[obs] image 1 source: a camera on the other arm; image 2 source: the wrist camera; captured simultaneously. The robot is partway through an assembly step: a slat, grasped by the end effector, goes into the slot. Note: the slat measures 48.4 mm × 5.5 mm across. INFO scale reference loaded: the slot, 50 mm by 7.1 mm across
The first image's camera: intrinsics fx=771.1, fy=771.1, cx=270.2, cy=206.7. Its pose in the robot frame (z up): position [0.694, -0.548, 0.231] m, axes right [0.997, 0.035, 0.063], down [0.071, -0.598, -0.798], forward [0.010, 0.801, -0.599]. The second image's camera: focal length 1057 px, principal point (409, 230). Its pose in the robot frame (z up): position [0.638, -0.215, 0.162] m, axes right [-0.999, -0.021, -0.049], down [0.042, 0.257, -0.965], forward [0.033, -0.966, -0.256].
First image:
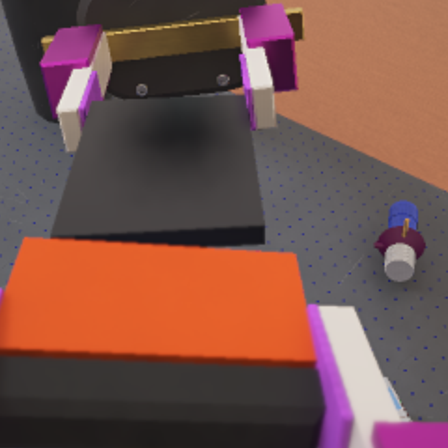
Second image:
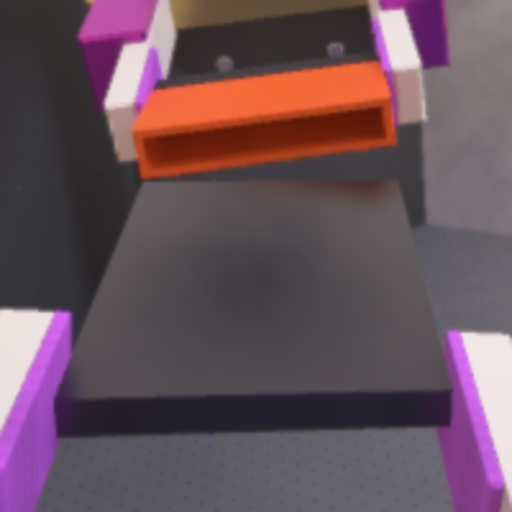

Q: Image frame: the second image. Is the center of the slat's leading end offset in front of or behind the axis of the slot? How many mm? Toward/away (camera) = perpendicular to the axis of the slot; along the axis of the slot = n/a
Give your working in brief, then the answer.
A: The second image: tip at (272, 194), slot at (265, 138)
The first image: tip at (159, 240), slot at (161, 266)
Let g be the gap along the axis, d the offset away from the second image's camera, and s the offset to the right in the second image
s ≈ 2.2 mm
In the second image it looks 10.5 mm out along the axis: 0.29 g + 0.96 d - 0.02 s = 10.5
In the first image it looks 5.9 mm out along the axis: 0.56 g - 0.8 d - 0.2 s = 5.9
Solving: g = 18.9 mm, d = 5.3 mm
=> behind, 5.3 mm
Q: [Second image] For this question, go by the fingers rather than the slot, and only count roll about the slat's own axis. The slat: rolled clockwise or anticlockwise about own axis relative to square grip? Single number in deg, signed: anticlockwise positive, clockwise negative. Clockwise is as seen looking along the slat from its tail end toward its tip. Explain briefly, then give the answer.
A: Across its tip, its midline runs from (144, 195) to (397, 193)
Square in the fingers, that would run from (144, 185) to (396, 202)
So it's rolled about 5° anticlockwise
=> +5
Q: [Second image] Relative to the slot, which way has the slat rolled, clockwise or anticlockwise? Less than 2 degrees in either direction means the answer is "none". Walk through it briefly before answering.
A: Across its tip, its midline runs from (144, 195) to (397, 193)
Matched to the slot, that would run from (146, 211) to (396, 177)
So it's rolled about 8° clockwise
=> clockwise
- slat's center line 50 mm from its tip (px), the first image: (166, 146)
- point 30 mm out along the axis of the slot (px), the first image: (166, 195)
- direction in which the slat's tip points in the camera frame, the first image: [0.08, 0.50, -0.86]
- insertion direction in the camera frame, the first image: [0.08, 0.50, -0.86]
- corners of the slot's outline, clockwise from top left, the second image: (141, 138), (383, 105), (387, 138), (148, 170)
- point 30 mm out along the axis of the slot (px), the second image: (261, 186)
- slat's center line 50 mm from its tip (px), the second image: (264, 307)
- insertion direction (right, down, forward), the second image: [-0.10, -0.37, 0.92]
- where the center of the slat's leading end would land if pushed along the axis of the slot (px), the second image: (274, 163)
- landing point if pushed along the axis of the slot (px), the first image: (155, 289)
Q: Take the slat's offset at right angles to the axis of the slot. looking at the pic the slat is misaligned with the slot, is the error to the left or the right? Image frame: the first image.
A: to the left
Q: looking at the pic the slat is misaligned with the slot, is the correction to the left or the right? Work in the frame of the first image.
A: to the right
